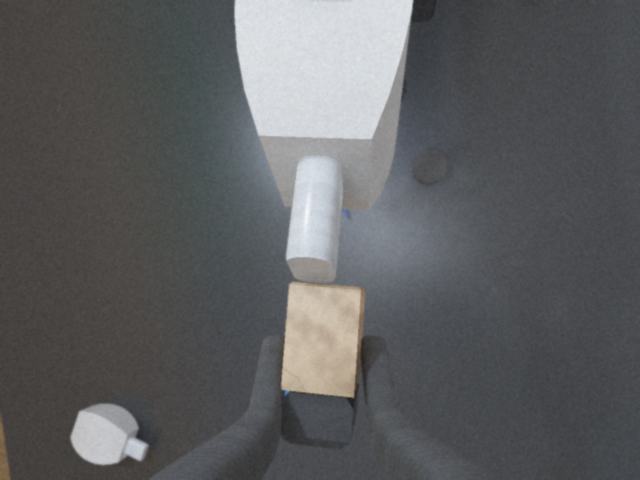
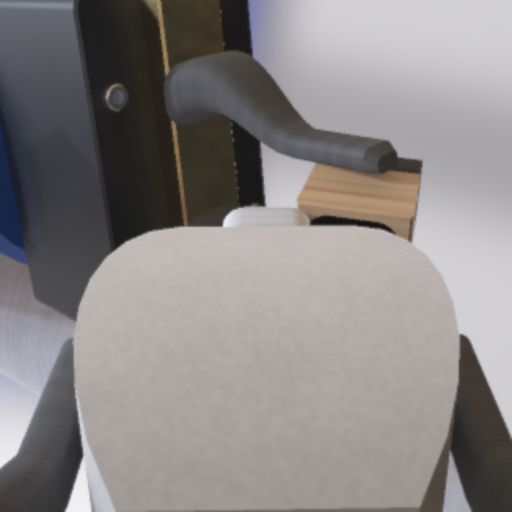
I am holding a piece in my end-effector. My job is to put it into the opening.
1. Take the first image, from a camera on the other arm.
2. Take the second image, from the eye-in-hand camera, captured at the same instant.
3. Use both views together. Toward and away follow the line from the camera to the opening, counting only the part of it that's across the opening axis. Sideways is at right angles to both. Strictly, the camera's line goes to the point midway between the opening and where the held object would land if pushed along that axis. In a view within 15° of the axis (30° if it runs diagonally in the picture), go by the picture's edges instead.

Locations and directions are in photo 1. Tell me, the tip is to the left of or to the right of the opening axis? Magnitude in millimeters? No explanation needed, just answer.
3.2 mm left

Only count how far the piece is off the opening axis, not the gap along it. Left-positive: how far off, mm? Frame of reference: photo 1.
3.2 mm

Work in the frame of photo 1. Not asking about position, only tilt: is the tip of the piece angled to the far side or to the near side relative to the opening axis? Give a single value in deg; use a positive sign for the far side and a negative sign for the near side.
-15

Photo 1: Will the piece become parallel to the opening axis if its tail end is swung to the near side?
Yes

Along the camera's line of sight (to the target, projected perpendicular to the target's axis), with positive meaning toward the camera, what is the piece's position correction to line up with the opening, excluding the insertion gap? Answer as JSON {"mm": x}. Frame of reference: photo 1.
{"mm": -12.5}

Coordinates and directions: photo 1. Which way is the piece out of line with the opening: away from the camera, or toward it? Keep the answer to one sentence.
It is out of line toward the camera.

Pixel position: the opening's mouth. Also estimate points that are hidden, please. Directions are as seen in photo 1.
(331, 285)

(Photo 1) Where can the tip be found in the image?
(311, 271)

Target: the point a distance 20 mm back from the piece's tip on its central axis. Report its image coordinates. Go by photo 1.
(324, 149)

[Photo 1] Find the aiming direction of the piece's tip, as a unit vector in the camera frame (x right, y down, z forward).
[-0.09, 0.93, -0.35]

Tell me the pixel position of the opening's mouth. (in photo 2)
(351, 240)

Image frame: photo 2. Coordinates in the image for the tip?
(267, 225)

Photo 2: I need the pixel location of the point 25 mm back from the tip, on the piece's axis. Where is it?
(267, 320)

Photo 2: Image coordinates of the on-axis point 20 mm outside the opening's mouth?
(327, 314)

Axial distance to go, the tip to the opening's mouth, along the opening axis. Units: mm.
1.7 mm

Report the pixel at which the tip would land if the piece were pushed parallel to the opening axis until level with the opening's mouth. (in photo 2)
(269, 220)

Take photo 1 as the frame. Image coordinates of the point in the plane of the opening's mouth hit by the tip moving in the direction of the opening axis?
(310, 283)

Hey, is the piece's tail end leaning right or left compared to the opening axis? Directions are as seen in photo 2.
Right

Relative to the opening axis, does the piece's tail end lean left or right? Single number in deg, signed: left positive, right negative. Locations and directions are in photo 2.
-14
